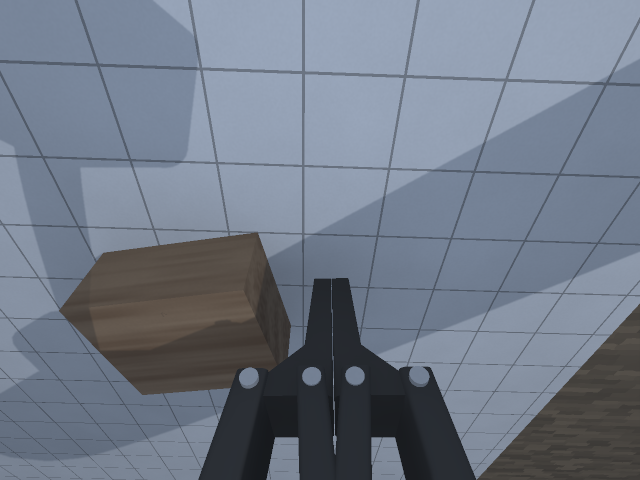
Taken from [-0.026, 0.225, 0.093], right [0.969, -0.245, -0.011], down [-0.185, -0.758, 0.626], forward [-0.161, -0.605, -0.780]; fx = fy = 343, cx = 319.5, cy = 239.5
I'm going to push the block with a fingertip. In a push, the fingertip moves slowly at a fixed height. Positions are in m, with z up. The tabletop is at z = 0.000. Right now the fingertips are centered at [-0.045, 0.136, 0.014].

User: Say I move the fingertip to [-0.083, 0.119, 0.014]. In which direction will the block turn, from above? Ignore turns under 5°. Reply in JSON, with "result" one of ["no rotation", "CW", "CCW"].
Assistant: {"result": "CW"}

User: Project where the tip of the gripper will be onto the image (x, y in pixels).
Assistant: [247, 346]

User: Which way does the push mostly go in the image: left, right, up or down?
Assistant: left

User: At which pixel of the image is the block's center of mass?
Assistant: [196, 319]

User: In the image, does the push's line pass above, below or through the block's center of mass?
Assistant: Below it

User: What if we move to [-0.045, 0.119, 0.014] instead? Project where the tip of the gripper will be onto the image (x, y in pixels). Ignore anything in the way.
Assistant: [342, 332]
